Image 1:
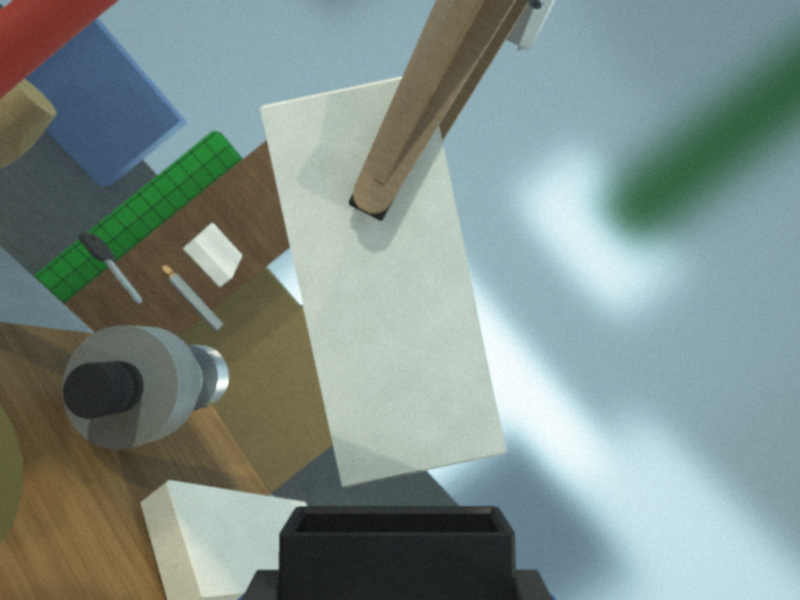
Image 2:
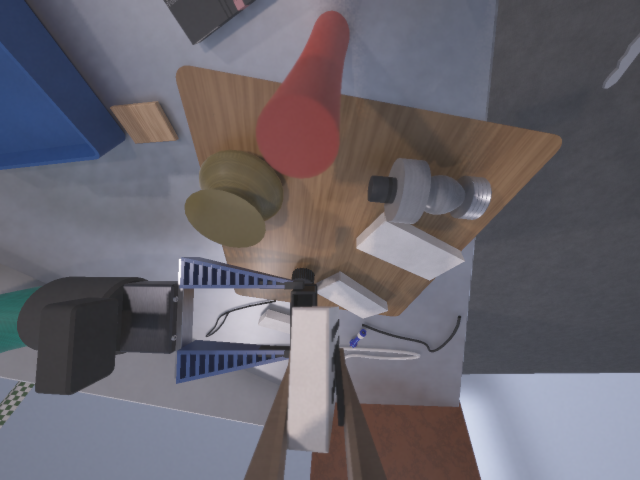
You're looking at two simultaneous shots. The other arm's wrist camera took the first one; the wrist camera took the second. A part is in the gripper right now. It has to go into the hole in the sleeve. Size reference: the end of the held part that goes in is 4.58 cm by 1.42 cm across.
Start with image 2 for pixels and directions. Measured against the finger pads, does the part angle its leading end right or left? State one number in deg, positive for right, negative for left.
7

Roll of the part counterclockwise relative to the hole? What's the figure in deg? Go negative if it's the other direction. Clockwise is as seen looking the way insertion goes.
0

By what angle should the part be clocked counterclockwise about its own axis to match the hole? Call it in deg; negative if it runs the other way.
0

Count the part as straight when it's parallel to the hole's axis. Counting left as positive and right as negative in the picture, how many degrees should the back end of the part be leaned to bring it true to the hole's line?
-7°

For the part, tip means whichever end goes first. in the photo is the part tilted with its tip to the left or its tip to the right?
right

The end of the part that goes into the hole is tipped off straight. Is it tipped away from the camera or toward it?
away

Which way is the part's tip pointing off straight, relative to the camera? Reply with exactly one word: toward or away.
away

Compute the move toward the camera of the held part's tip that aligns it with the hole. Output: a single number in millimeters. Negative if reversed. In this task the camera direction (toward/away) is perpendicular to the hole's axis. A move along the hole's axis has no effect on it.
6.4

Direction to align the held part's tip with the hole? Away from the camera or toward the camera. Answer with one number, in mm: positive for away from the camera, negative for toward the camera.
-6.4
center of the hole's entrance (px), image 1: [397, 519]
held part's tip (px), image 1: [423, 463]
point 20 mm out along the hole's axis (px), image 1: [397, 434]
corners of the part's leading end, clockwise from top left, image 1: [349, 471], [494, 440], [503, 454], [346, 487]
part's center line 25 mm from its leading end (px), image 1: [405, 377]
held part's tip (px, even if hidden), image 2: [330, 336]
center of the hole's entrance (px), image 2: [302, 323]
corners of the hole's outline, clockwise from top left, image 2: [293, 295], [311, 295], [311, 352], [293, 352]
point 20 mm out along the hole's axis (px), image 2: [300, 331]
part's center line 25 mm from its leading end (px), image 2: [327, 341]
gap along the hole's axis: 8.2 mm
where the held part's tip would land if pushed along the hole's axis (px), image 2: [329, 332]
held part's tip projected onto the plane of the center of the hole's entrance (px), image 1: [423, 492]

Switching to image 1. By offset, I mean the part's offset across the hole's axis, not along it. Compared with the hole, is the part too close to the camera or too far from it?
Too far

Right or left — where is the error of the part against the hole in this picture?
Right
